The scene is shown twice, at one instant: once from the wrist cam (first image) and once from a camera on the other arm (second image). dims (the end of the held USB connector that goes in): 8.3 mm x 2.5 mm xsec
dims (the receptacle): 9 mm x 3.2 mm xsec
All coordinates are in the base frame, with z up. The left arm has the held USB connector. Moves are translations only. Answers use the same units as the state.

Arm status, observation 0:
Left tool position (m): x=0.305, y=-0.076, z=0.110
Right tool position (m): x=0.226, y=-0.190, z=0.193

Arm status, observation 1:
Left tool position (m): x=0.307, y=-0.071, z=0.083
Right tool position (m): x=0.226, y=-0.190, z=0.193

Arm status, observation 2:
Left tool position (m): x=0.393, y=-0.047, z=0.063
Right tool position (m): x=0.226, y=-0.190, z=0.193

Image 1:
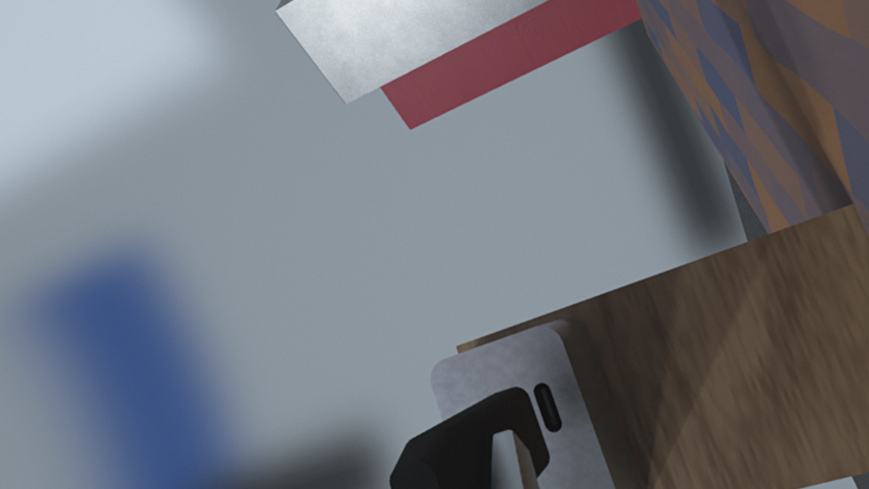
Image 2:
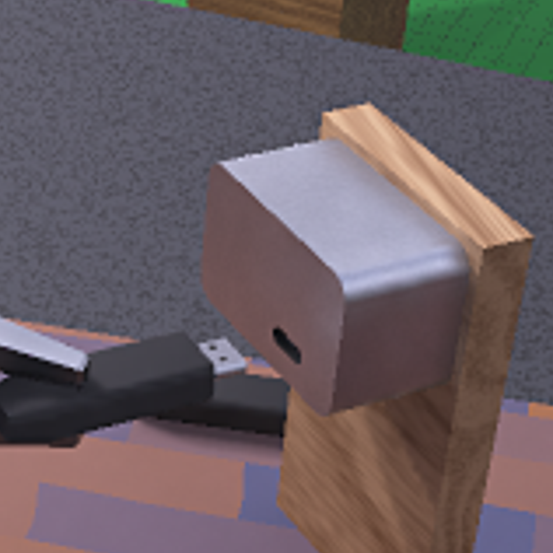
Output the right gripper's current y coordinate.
-0.190 m
